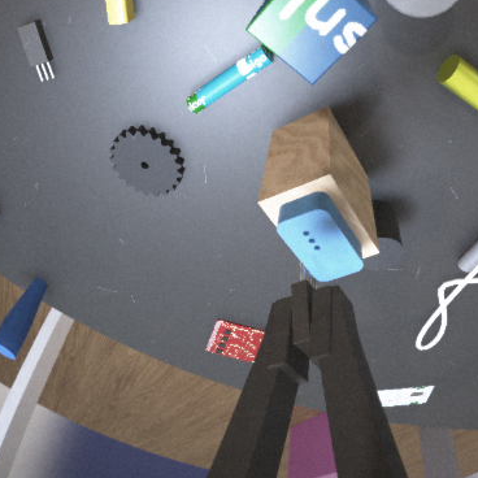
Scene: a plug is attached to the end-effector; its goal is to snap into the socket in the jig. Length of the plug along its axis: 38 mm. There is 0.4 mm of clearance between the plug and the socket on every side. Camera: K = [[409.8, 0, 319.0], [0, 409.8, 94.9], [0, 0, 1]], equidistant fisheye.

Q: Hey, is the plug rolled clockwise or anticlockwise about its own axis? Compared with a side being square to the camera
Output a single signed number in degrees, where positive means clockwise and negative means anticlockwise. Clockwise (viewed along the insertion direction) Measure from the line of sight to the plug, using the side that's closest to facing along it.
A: -25
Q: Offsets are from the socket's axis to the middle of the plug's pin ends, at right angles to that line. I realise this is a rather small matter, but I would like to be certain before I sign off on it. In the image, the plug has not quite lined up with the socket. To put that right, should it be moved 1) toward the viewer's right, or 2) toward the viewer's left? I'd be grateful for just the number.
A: 1
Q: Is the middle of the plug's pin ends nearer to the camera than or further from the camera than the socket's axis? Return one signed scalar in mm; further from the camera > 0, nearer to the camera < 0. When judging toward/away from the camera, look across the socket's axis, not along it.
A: -4.2
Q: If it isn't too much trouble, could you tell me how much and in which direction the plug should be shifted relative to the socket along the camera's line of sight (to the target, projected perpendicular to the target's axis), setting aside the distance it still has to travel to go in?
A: 4.2 mm away from the camera
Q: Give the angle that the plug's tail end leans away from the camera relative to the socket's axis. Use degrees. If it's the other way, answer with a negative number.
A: -2
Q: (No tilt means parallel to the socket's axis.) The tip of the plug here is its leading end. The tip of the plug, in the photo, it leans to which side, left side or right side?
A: left
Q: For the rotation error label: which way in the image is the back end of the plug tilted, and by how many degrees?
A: Right, 4°
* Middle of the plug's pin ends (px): (307, 271)
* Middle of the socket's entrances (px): (311, 241)
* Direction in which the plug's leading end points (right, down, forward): [-0.07, -0.39, 0.92]
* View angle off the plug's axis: 48°
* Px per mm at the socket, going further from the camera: 1.6
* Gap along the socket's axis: 21.5 mm
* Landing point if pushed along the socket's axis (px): (308, 234)
